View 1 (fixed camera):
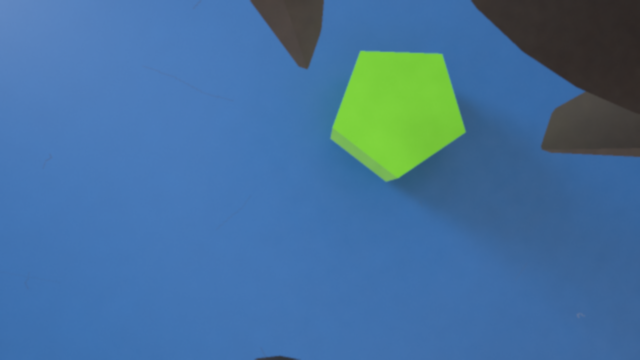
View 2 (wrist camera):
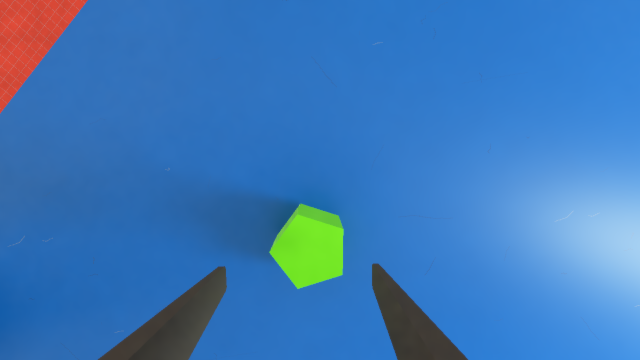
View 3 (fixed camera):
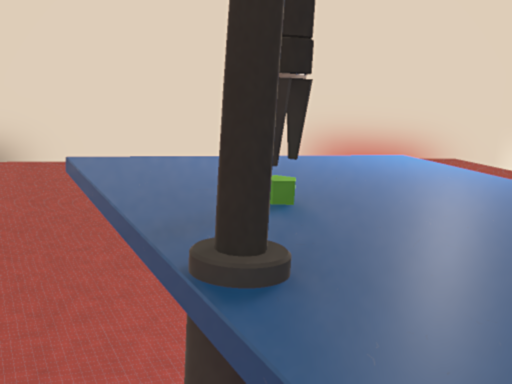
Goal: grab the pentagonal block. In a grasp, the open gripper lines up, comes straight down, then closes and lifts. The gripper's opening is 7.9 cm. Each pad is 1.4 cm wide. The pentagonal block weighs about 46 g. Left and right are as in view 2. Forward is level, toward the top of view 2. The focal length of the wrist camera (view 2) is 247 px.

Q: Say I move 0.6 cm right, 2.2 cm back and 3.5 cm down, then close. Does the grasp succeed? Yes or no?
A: No

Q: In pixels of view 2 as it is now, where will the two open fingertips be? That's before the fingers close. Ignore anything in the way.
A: (254, 281) and (368, 279)

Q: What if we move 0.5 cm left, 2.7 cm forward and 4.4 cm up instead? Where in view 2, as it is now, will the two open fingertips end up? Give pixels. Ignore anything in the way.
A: (164, 267) and (387, 263)

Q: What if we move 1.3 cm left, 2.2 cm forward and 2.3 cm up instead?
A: (174, 256) and (355, 253)

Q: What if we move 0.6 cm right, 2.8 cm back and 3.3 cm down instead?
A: (254, 291) and (369, 289)

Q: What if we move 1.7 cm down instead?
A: (236, 263) and (365, 260)
